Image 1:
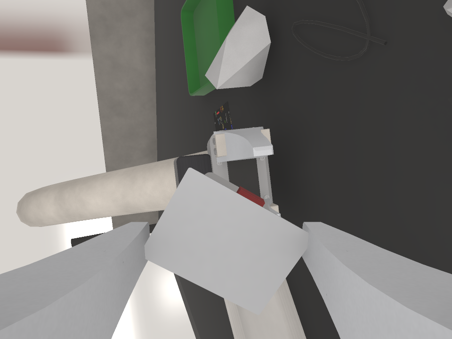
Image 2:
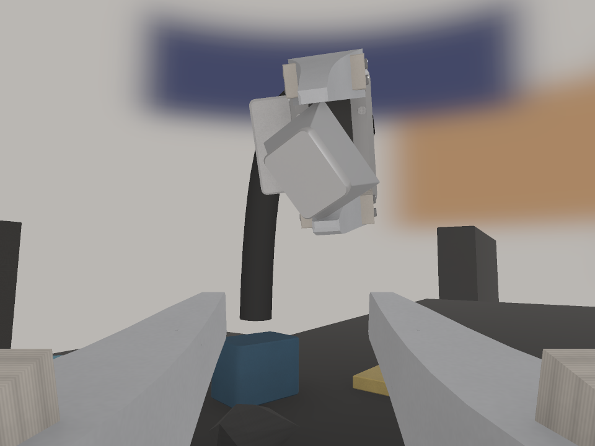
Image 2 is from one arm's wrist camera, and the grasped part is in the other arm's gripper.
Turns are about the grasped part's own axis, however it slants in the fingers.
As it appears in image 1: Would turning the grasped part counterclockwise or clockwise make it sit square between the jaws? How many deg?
Counterclockwise, 30°
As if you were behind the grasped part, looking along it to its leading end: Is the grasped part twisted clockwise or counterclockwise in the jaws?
Clockwise
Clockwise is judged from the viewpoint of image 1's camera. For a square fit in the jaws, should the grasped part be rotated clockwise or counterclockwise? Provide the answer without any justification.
Counterclockwise
